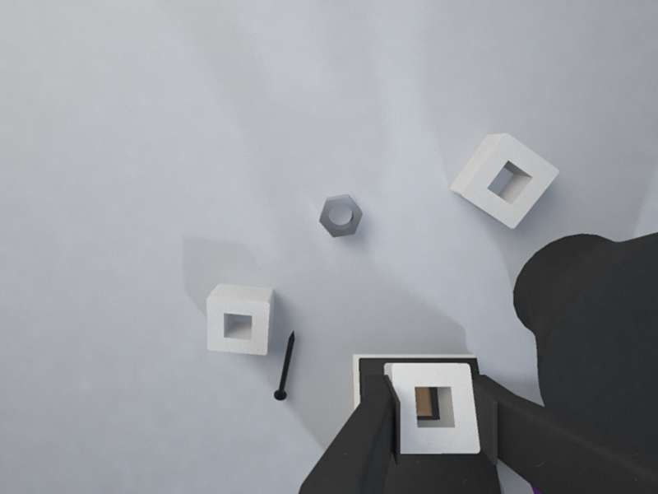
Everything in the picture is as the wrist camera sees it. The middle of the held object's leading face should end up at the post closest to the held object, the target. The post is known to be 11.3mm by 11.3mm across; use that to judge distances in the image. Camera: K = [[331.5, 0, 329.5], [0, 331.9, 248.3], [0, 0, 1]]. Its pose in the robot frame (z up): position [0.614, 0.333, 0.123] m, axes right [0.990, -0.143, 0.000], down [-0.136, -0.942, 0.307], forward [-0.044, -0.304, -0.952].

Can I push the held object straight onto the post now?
No. Tilt the held object's tail end 7° up in the image, pivoting on its leading end. Move the held object 1 mm up in the image. Then guide it straight on.

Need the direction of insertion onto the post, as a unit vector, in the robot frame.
[-0.10, -0.68, -0.73]

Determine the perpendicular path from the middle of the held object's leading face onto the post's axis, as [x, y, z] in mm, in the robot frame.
[-0.2, 0.6, -0.5]

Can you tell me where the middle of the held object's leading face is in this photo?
(421, 401)

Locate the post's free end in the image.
(416, 399)

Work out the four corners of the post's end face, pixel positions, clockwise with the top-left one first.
(404, 387), (426, 387), (429, 411), (407, 411)

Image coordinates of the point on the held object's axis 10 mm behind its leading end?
(430, 405)

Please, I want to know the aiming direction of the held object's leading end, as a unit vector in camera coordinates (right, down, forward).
[-0.03, 0.32, 0.95]

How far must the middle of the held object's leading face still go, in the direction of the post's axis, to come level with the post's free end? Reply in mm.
Unclear from nearly end-on: roughly 0 to 10 mm. A side view would help.

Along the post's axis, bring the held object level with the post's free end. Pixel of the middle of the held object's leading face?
(418, 401)

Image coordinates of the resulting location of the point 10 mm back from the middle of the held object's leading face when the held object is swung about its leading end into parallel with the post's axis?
(429, 401)

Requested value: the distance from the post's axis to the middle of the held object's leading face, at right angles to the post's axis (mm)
1 mm
